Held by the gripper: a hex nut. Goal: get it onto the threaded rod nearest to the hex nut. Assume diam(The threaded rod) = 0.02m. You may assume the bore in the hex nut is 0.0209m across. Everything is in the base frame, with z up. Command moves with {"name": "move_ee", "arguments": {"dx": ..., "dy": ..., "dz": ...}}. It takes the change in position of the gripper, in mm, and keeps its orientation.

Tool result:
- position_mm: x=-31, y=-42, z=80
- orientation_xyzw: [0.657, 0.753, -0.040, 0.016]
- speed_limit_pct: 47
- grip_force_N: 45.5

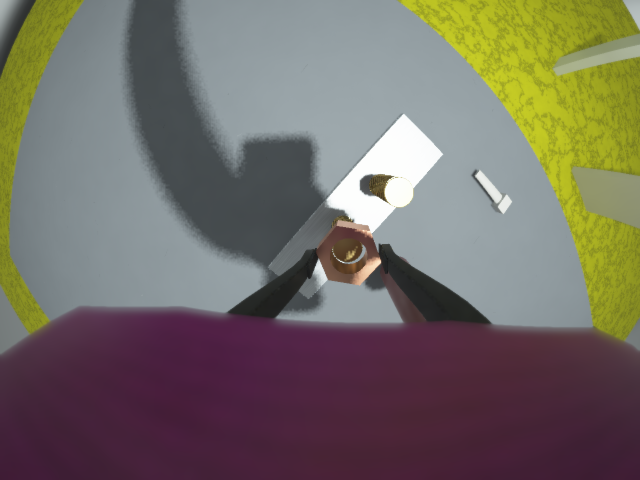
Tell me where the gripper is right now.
x=-31, y=-42, z=80
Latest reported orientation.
[0.657, 0.753, -0.040, 0.016]
